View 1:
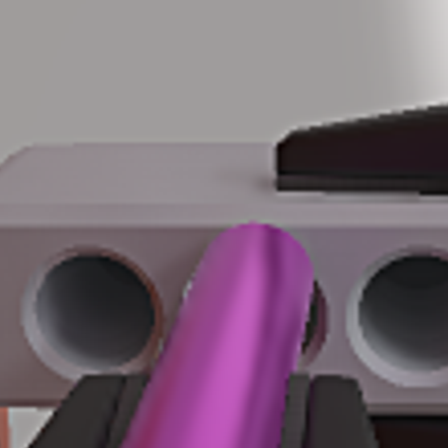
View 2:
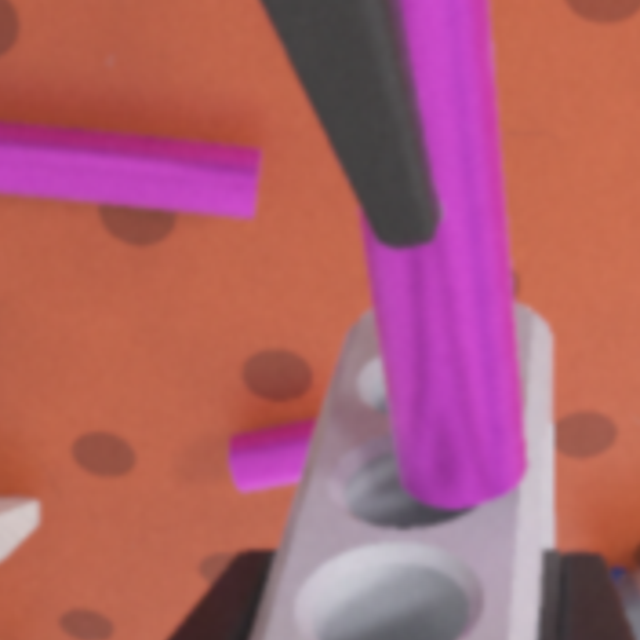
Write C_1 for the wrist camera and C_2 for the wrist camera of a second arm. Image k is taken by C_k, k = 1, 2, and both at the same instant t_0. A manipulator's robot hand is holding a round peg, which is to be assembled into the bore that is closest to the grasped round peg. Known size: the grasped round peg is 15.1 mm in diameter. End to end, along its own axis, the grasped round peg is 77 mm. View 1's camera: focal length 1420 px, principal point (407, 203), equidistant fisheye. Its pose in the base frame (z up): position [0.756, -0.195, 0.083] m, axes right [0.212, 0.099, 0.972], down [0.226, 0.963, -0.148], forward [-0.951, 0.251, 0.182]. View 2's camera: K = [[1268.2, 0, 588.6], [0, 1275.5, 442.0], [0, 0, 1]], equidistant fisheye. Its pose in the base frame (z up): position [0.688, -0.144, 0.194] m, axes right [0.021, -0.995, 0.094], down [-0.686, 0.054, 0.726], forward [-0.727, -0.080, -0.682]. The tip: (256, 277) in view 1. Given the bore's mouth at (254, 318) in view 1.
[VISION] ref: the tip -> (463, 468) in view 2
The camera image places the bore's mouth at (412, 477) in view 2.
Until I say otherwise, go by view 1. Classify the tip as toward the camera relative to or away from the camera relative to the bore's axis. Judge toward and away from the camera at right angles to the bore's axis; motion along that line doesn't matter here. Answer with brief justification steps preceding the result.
View 1: tip at (256, 277), bore at (254, 318)
View 2: tip at (463, 468), bore at (412, 477)
Let g be the gap along the axis, d the offset away from view 1's camera, and s the offset to the right in view 1
s ≈ -1.4 mm
In view 1 it looks -5.1 mm out along the axis: 0.35 g + 0.94 d + 0.01 s = -5.1
In view 2 it looks 0.4 mm out along the axis: 0.82 g + 0.28 d - 0.5 s = 0.4
Solving: g = 1.7 mm, d = -6.0 mm
Final answer: Toward
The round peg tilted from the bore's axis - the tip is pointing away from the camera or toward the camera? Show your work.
Tip at (256, 277)
30 mm back along its center line: (226, 372)
If it were straight, that would be at (227, 360)
The difference has a component of 12.6 px away from the camera
At about 8.38 px/mm, that's 12.6 / 8.38 = 1.5 mm
Its tail end leans asin(1.5 / 30) = 3° that way, so its tip points toward the camera
Final answer: Toward
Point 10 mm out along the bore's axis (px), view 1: (245, 344)
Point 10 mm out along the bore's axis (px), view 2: (405, 404)
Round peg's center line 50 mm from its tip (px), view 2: (414, 42)
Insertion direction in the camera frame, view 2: [0.00, 0.83, 0.56]
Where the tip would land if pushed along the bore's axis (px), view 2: (464, 481)
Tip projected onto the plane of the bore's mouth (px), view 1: (257, 273)
